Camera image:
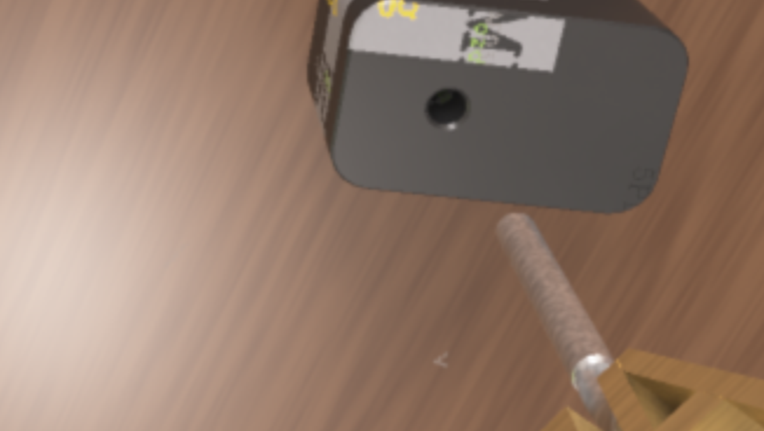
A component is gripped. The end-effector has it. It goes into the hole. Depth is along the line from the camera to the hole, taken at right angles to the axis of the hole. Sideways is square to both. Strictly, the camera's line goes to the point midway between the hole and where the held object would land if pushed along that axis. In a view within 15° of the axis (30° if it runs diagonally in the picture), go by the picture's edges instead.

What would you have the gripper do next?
It's lined up and straight, so slide it straight in.
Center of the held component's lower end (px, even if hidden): (514, 228)
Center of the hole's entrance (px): (448, 108)
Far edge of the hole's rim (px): (456, 124)
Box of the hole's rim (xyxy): [428, 90, 467, 126]
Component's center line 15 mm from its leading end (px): (556, 304)
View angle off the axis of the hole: 28°
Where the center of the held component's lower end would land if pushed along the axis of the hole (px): (450, 110)
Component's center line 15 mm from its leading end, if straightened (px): (555, 304)
